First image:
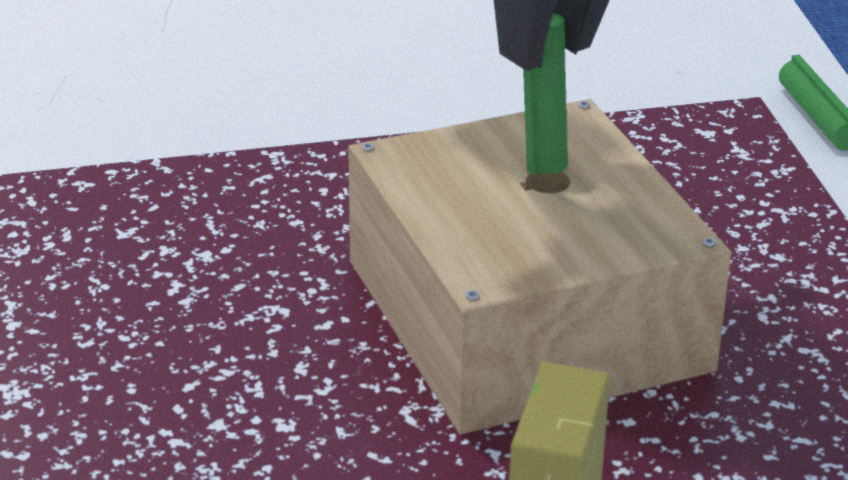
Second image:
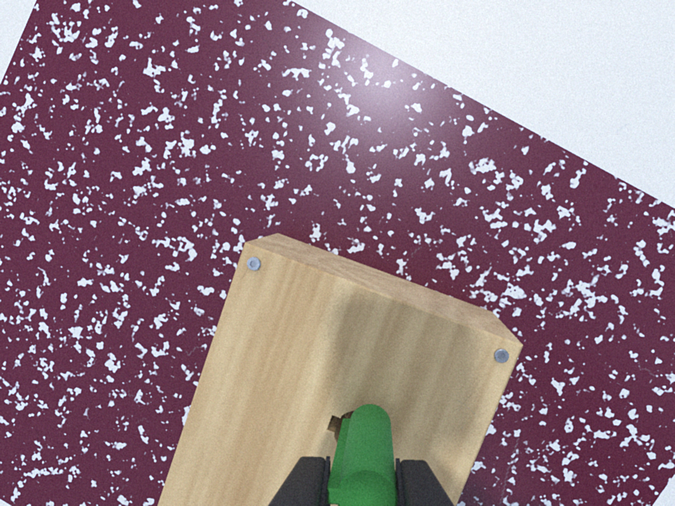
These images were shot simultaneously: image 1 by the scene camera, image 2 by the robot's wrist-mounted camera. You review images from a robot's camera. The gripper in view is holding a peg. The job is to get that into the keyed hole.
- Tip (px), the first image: (548, 166)
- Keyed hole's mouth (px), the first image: (548, 181)
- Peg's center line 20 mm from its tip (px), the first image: (547, 114)
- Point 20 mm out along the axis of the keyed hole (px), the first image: (550, 132)
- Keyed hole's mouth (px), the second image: (357, 433)
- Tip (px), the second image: (370, 424)
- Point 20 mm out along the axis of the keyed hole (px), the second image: (353, 463)
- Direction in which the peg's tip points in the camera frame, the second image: [0.08, 0.03, 1.00]
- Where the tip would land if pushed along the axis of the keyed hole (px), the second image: (370, 421)
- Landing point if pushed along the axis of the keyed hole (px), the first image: (548, 171)

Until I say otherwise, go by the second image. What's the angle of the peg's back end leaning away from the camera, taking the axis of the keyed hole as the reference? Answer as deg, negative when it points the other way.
-8

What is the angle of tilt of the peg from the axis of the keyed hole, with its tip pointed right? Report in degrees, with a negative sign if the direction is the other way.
-1

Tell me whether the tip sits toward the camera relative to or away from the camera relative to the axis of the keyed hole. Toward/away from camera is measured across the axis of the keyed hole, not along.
Toward

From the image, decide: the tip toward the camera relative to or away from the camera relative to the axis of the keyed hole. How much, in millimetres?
5 mm toward

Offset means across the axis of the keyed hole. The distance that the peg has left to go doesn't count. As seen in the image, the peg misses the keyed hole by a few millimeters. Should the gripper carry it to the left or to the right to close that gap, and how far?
To the left, 4 mm

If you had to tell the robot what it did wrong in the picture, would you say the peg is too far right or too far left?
I'd say it's too far right.

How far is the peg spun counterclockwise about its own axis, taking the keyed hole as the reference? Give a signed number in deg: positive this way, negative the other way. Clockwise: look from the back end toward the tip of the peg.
+20

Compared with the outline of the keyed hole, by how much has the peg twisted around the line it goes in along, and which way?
Anticlockwise, 20°.

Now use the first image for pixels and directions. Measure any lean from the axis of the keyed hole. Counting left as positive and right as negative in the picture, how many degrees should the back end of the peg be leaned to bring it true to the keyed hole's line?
-4°

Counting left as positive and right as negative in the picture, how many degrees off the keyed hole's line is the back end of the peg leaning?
4°
